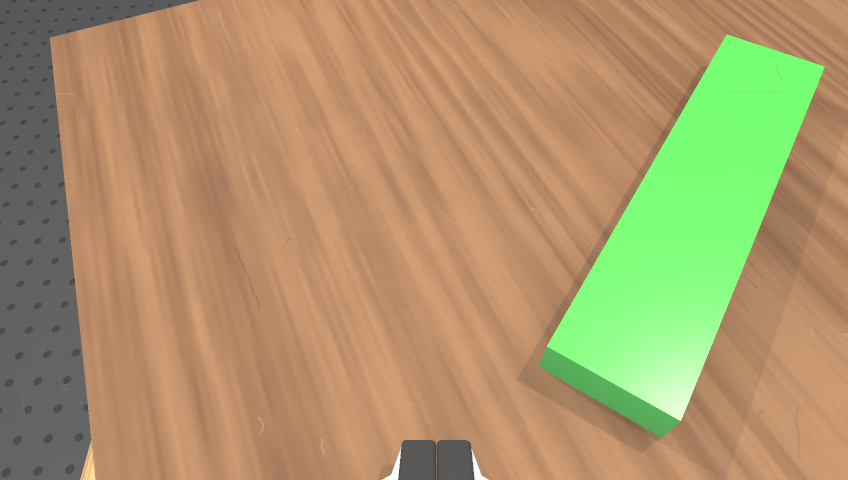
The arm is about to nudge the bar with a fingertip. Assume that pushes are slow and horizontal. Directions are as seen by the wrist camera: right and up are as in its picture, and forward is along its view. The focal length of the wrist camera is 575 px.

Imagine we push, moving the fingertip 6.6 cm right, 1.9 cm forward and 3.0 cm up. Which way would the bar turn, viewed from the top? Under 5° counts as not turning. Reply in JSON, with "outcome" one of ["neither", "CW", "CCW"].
{"outcome": "CCW"}

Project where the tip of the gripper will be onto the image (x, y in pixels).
(658, 338)

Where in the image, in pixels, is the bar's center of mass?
(700, 197)

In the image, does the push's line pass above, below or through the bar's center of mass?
Below it

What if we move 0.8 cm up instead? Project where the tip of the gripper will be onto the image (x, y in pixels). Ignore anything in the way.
(436, 431)

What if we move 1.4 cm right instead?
(489, 463)
